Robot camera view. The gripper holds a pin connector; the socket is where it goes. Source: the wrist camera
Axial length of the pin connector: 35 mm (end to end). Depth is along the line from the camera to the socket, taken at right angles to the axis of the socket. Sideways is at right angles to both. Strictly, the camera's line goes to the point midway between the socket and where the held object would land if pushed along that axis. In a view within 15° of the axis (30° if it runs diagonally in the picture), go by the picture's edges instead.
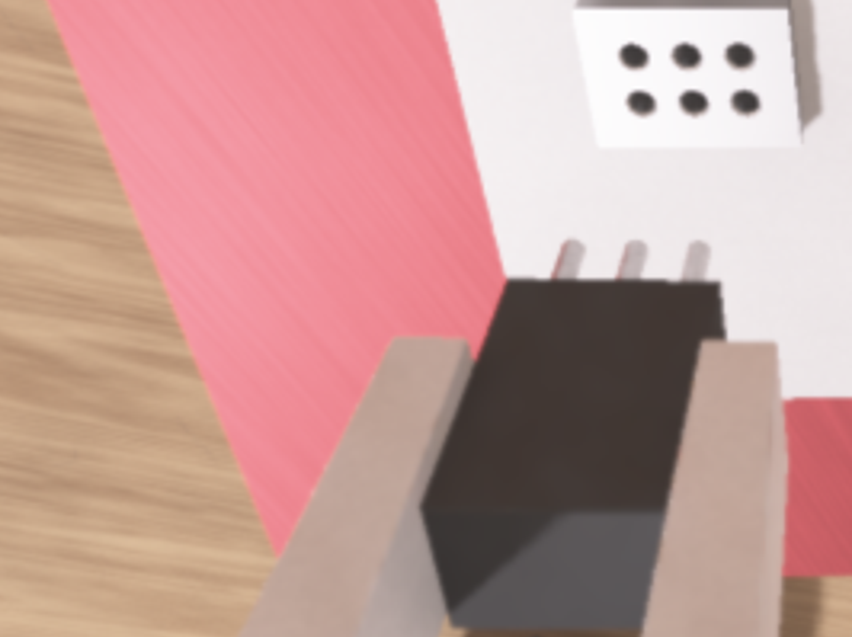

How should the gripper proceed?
It's lined up and straight, so push it straight in.

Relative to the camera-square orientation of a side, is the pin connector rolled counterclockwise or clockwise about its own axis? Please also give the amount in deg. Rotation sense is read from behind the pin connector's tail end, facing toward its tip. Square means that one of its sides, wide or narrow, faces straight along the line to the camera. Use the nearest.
Counterclockwise, 19°

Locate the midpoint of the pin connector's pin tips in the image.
(640, 275)

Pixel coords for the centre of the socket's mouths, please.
(690, 80)

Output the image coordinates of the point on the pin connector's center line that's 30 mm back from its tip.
(573, 517)

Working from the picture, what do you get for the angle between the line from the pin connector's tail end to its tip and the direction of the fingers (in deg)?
2°

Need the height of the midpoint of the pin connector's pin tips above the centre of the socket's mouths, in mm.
32.4 mm

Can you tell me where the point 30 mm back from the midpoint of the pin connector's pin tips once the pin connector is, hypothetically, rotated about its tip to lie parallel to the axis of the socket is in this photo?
(574, 528)

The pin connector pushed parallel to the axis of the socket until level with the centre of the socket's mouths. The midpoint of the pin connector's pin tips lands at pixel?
(691, 80)

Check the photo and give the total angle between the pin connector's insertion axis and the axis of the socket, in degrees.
2°
